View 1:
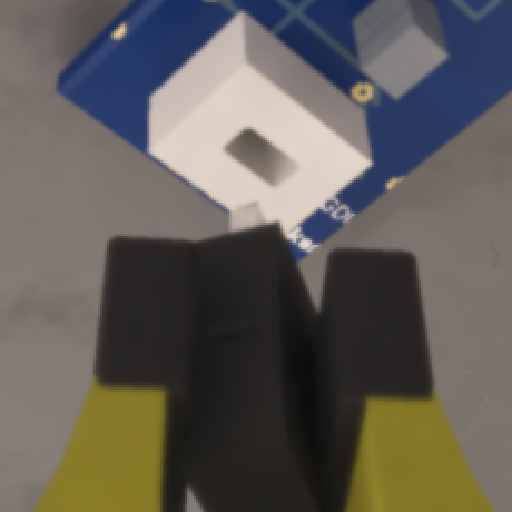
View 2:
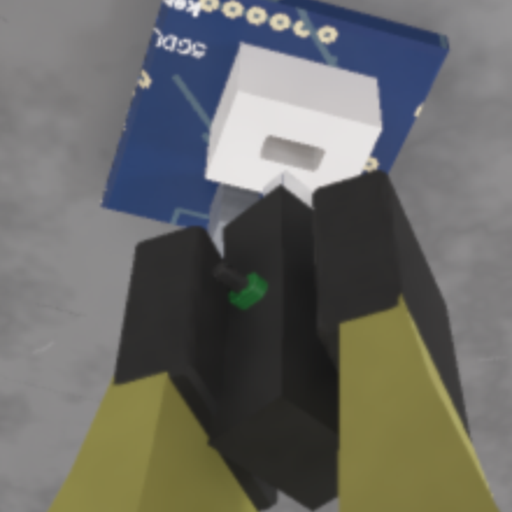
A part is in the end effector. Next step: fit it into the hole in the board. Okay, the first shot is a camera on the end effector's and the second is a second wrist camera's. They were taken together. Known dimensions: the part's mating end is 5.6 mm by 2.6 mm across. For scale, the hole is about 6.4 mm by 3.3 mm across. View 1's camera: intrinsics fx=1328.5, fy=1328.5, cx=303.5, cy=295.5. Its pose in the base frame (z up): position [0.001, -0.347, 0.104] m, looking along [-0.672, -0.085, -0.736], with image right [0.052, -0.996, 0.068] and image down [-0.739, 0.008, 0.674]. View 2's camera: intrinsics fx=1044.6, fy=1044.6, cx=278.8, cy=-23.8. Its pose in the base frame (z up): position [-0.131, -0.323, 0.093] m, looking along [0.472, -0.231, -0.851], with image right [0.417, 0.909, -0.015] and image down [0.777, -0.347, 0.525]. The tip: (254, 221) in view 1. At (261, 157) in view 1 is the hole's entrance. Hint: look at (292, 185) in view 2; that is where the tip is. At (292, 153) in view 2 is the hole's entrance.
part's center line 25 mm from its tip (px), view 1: (257, 459)
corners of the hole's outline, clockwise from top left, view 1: (220, 149), (248, 125), (301, 166), (274, 189)
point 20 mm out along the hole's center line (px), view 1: (273, 318)
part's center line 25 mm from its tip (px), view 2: (296, 408)
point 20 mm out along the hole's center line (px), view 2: (290, 310)
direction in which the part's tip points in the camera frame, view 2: [0.00, -0.49, 0.87]
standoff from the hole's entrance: 6.6 mm
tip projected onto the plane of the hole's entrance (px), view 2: (293, 139)
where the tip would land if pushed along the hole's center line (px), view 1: (251, 173)
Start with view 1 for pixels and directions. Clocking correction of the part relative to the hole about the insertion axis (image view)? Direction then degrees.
CCW 28 deg
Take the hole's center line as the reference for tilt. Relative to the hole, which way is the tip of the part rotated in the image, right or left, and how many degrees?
Right, 2 degrees
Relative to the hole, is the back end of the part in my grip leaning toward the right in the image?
No
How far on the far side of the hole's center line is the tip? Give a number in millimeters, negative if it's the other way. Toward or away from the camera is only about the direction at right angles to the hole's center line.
1.5
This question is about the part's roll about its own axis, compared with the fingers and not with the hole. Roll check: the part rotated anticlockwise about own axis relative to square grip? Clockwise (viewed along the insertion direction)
yes
